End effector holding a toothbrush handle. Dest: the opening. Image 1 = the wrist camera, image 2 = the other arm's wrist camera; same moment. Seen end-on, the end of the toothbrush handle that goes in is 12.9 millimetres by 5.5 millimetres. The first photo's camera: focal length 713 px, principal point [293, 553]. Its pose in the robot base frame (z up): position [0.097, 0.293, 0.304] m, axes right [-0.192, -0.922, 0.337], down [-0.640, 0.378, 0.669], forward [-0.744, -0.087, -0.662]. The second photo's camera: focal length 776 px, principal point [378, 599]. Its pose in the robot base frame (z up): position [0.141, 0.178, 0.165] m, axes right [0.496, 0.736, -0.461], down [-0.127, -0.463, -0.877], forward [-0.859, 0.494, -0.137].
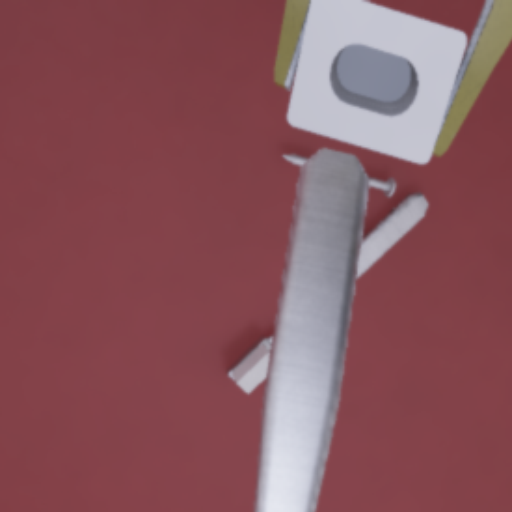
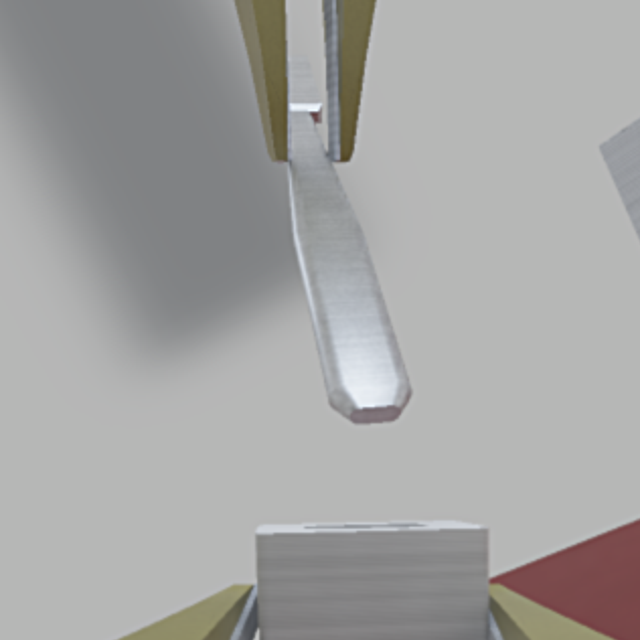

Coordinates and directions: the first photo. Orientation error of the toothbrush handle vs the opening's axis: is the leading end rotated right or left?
right
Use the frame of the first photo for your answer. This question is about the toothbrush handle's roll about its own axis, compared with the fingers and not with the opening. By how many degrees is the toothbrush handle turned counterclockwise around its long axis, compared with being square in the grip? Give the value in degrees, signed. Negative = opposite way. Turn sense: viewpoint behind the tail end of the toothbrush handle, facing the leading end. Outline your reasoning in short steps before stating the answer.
Across its leading end, its midline runs from [316, 153] to [358, 163]
Square in the fingers, that would run from [316, 155] to [358, 161]
So it's rolled about 6° clockwise
=> -6
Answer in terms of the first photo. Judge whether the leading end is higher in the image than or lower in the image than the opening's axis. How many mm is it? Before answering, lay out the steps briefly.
Leading end at [337, 158], opening at [374, 80]
Gap along the axis ≈ 15.9 mm
Pushed straight in, it lands at [340, 147]
Its miss has a component of 66.4 px down in the image
Scale that way ≈ 6.04 px/mm
Offset = 66.4 / 6.04 = 11.0 mm
=> lower, 11.0 mm
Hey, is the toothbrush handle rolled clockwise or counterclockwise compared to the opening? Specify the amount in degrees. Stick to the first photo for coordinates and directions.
counterclockwise, 1°
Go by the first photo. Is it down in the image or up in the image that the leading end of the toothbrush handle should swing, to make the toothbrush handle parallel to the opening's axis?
down
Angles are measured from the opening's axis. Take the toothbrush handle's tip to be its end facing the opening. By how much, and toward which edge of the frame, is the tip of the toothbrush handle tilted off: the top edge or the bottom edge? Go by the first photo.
43° toward the top edge
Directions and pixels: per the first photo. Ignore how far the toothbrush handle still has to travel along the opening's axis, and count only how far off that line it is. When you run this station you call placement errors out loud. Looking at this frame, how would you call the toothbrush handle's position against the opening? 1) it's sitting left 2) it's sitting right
1
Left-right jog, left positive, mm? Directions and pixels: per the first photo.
-5.9 mm
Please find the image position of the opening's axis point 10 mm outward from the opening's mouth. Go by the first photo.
[374, 83]
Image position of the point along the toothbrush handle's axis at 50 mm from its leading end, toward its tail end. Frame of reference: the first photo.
[298, 418]
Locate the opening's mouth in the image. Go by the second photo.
[365, 526]
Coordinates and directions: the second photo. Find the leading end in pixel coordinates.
[375, 415]
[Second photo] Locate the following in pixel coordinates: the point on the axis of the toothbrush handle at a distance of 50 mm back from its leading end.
[326, 229]
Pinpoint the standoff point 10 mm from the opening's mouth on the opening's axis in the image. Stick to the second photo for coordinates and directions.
[364, 451]
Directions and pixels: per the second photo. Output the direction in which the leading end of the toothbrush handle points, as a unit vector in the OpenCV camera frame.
[0.18, 0.82, -0.55]
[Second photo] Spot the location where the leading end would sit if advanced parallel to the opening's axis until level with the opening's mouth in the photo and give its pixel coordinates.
[377, 521]
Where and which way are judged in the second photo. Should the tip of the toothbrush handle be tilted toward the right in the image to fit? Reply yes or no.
no
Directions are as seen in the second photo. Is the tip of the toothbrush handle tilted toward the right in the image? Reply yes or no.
yes
